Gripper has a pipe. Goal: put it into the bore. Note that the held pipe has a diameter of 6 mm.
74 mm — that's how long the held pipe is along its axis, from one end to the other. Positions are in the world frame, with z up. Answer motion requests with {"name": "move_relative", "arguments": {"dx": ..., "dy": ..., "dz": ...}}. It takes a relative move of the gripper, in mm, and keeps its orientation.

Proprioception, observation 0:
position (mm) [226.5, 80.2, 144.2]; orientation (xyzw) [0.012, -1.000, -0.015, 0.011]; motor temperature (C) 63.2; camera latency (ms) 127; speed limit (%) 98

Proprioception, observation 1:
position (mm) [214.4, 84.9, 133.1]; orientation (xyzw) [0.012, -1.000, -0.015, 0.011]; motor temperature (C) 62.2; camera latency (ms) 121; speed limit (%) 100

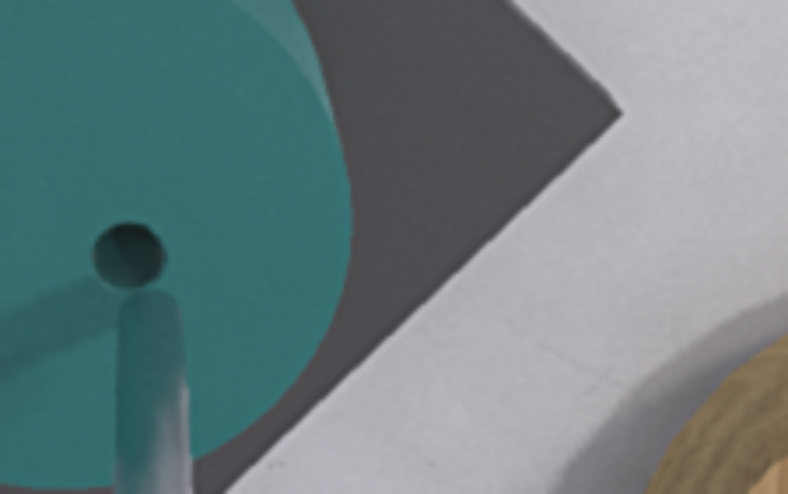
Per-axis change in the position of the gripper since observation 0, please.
[-12.1, 4.7, -11.1]
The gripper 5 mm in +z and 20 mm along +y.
{"name": "move_relative", "arguments": {"dx": 0.0, "dy": 20.0, "dz": 5.0}}
